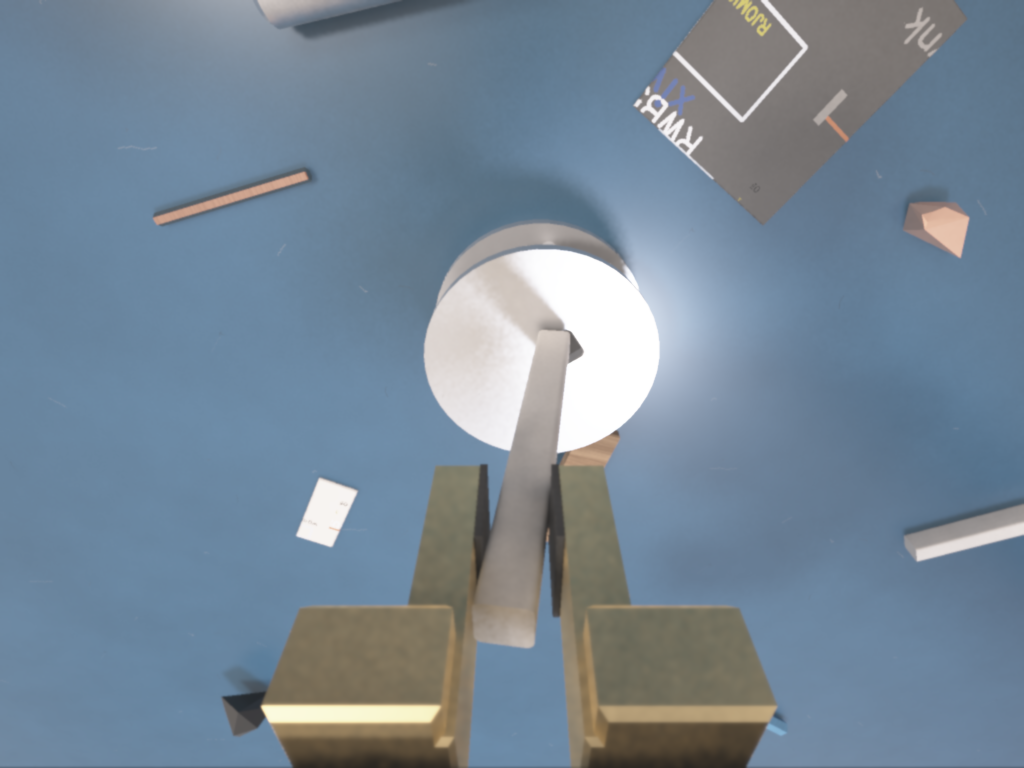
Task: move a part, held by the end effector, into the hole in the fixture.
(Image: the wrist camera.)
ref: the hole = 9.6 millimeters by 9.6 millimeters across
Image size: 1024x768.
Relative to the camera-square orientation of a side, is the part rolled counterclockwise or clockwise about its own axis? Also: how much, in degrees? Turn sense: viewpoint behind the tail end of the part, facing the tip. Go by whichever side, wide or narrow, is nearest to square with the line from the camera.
Counterclockwise, 7.0°
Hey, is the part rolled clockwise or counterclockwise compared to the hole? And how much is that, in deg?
Clockwise, 33.3°
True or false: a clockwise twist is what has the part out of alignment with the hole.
True
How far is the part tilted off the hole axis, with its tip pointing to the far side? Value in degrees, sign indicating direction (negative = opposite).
2.3
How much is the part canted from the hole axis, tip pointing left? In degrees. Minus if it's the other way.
-7.5
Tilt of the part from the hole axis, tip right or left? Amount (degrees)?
Right, 7.5°
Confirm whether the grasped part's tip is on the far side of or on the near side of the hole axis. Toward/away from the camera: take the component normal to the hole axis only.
Near side
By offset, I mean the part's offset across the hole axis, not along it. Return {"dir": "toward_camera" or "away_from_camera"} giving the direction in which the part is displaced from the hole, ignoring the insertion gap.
{"dir": "toward_camera"}
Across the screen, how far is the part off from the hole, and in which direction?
2.2 mm to the left
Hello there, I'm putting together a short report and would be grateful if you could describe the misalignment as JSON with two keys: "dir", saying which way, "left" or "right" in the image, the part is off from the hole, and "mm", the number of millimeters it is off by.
{"dir": "left", "mm": 2.2}
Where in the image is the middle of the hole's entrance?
(562, 349)
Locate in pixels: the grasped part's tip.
(553, 344)
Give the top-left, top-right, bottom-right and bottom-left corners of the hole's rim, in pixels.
(539, 345), (568, 328), (585, 353), (556, 369)
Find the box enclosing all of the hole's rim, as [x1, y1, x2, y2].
[539, 328, 585, 369]
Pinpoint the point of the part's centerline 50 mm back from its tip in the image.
(533, 458)
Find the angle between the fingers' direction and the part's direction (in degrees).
7.9°
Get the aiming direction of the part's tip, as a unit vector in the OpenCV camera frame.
[0.14, -0.52, 0.84]
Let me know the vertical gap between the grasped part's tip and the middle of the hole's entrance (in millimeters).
3.2 mm
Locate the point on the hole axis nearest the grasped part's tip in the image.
(563, 354)
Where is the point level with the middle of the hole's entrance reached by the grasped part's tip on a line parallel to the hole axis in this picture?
(553, 339)
